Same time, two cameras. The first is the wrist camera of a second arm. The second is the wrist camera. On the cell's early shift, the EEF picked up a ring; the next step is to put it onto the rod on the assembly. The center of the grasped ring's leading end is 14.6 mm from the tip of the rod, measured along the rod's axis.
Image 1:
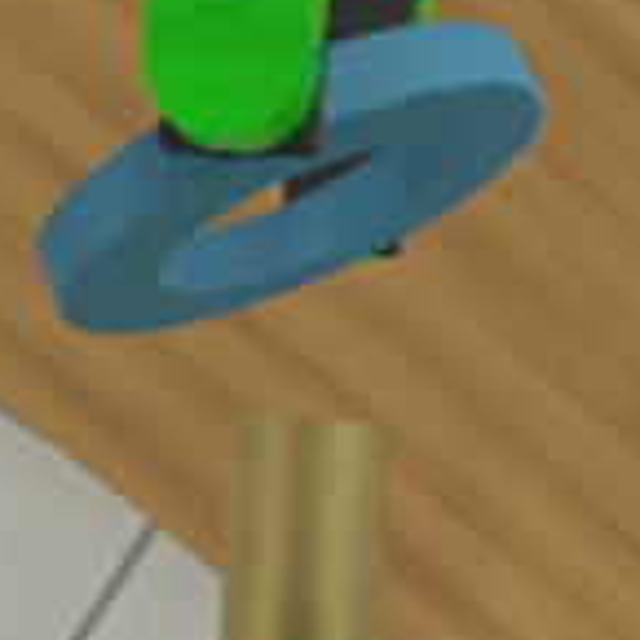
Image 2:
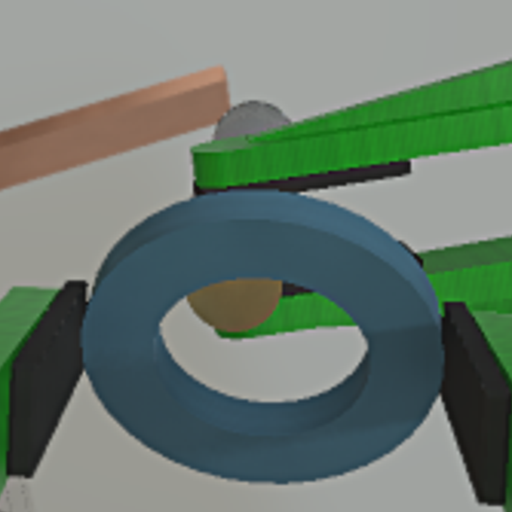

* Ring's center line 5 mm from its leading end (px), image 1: [277, 161]
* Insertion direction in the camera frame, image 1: [-0.06, 0.99, -0.14]
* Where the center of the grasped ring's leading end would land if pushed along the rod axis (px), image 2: [266, 291]
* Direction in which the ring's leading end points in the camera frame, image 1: [0.39, 0.89, -0.25]
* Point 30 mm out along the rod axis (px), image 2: [221, 363]
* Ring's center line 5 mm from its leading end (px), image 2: [260, 360]
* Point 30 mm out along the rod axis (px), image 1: [335, 31]
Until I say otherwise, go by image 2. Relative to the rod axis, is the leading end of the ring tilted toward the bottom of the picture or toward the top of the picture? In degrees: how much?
Up, 27.5°
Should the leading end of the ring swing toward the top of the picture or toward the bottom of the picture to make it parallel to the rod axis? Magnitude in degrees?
Down, 27.5°
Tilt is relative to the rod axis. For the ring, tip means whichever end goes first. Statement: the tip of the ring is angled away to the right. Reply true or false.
true
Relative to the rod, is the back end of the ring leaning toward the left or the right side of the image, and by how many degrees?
Toward the left side, 3.4 degrees
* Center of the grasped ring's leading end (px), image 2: [264, 327]
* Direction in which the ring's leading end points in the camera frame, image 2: [0.08, -0.51, 0.86]
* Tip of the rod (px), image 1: [312, 424]
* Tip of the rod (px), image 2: [233, 283]
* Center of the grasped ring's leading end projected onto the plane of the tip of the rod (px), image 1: [292, 419]
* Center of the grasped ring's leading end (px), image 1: [304, 220]
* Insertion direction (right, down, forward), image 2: [0.02, -0.05, 1.00]
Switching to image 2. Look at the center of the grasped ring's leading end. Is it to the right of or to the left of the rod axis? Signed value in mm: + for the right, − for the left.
3.9
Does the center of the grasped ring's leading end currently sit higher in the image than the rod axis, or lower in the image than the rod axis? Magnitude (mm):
Lower, 1.0 mm
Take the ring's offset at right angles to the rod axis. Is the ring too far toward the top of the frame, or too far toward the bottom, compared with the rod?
Too far toward the bottom
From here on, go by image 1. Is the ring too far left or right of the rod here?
left
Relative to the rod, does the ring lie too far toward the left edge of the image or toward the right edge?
It lies too far toward the left edge.
